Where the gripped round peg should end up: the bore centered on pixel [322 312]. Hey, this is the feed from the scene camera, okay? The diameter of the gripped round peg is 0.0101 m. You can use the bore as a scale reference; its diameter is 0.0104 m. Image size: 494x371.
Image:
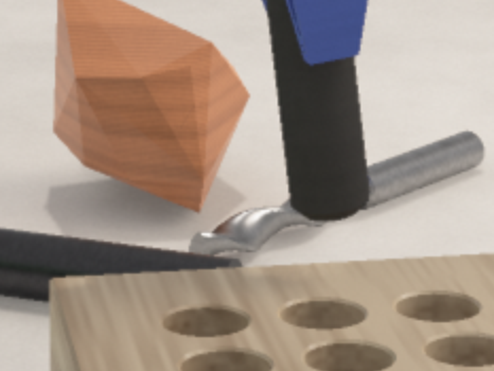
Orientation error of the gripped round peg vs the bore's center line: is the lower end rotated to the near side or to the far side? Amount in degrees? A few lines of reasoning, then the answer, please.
Lower end at [331, 211]
10 mm back along its center line: [322, 136]
If it were straight, that would be at [333, 134]
The difference has a component of 0.9 px to the near side
At about 2.25 px/mm, that's 0.9 / 2.25 = 0.4 mm
Its tail end leans asin(0.4 / 10) = 2° that way, so its lower end points to the far side
Answer: 2° to the far side

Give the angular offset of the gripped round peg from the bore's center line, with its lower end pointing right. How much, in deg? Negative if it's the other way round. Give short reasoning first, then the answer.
Lower end at [331, 211]
10 mm back along its center line: [322, 136]
If it were straight, that would be at [333, 134]
The difference has a component of 10.4 px left
At about 8.0 px/mm, that's 10.4 / 8.0 = 1.3 mm
Its tail end leans asin(1.3 / 10) = 7° that way, so its lower end points right
Answer: 7

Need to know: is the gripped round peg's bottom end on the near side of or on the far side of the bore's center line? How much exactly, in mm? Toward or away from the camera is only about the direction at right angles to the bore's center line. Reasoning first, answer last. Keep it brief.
Lower end at [331, 211], bore at [322, 312]
Gap along the axis ≈ 9.2 mm
Pushed straight in, it lands at [330, 282]
Its miss has a component of 30.4 px to the far side
Scale that way ≈ 2.82 px/mm
Offset = 30.4 / 2.82 = 10.8 mm
Answer: 10.8 mm to the far side
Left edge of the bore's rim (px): [280, 312]
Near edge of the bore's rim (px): [322, 328]
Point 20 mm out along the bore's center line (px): [325, 153]
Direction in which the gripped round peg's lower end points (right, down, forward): [0.11, 0.98, 0.18]
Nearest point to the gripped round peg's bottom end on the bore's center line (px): [324, 239]
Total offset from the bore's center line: 10.8 mm
